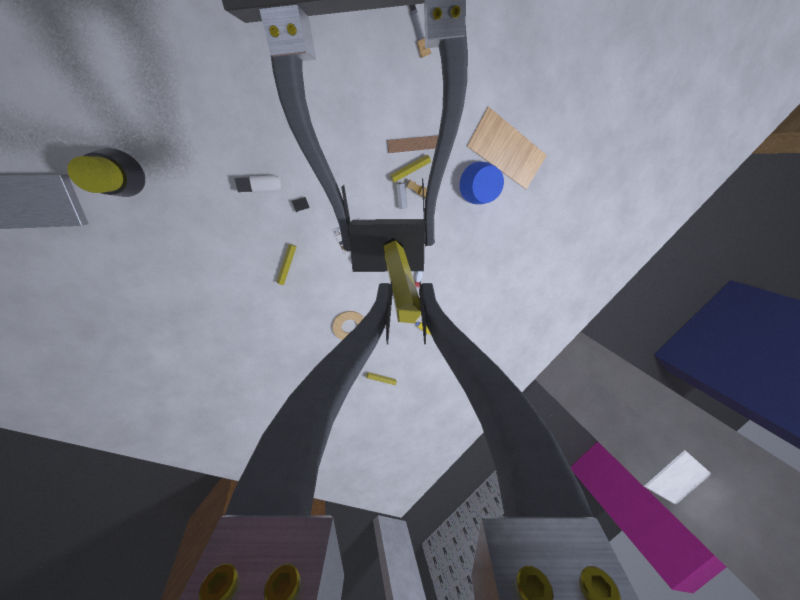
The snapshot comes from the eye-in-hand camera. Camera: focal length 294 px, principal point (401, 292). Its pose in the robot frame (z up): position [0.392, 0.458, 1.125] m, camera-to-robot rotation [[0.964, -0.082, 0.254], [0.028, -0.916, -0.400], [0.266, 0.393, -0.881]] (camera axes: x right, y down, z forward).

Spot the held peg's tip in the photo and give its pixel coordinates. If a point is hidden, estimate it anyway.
(392, 249)
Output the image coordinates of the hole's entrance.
(392, 248)
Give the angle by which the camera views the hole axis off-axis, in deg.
17.1°
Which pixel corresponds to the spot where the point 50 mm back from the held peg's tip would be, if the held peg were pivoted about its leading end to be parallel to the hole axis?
(388, 282)
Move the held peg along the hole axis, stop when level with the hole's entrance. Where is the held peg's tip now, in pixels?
(392, 248)
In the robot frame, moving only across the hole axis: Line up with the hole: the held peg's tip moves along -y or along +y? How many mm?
+y, 0.1 mm
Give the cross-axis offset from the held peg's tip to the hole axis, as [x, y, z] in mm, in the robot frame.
[0.0, 0.1, 0.0]
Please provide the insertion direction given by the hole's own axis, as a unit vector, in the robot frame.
[0.27, 0.03, -0.96]
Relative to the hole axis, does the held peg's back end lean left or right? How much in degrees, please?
Right, 9.7°
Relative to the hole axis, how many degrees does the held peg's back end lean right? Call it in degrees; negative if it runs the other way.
9.7
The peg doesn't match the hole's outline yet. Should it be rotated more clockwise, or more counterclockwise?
It should be rotated more counterclockwise.
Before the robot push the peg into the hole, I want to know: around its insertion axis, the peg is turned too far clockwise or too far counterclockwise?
Too far clockwise
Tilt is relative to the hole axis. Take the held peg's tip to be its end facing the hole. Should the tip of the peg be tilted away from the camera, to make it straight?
Yes
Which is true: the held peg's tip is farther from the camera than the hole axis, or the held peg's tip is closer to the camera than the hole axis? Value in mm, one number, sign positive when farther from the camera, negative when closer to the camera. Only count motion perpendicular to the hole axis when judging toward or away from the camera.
0.1
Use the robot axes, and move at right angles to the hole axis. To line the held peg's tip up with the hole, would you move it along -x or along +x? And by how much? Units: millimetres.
0.0 mm
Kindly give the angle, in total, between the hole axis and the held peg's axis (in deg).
12.6°
